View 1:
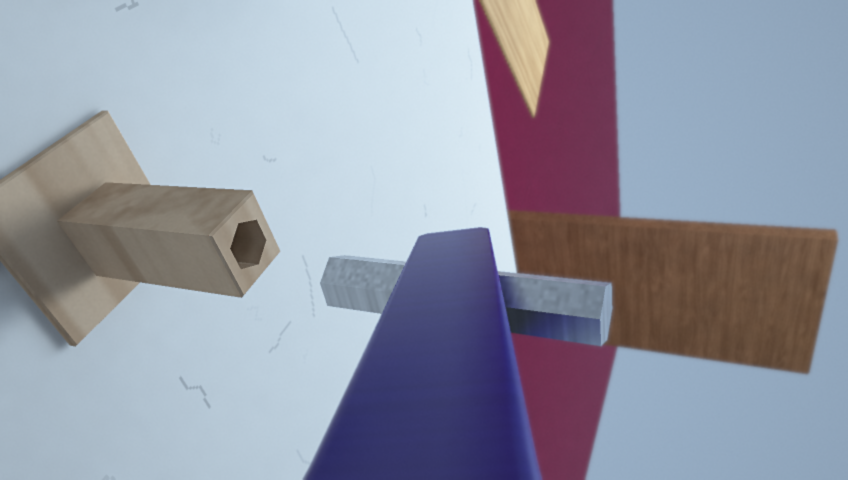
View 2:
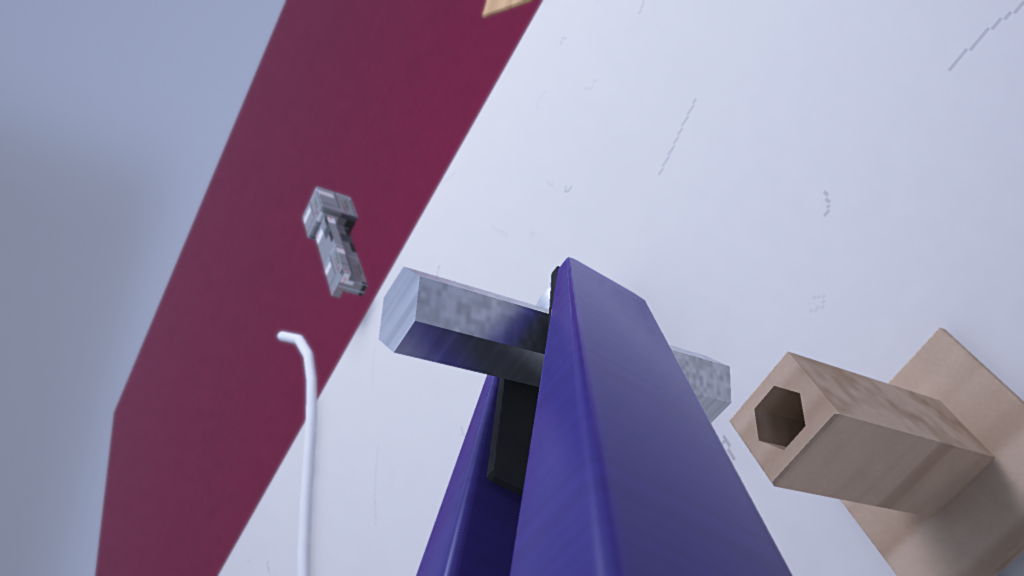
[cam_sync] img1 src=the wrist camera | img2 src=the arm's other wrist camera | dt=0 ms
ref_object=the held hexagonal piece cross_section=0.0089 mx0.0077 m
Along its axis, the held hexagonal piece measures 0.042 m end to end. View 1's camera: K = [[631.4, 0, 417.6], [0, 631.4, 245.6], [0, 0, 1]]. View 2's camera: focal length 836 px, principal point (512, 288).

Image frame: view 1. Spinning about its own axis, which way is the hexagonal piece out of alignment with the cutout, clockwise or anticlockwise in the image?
It's out clockwise.
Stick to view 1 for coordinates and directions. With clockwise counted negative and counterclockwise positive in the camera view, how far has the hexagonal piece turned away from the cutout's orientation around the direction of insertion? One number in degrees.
-6°
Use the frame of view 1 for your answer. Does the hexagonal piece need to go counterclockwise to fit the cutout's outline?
Yes
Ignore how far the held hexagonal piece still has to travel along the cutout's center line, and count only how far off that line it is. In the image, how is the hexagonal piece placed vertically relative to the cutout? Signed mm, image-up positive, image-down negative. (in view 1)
-4 mm
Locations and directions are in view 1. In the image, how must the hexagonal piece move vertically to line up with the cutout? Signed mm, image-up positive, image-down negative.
+4 mm
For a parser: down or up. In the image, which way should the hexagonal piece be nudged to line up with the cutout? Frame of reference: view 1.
up
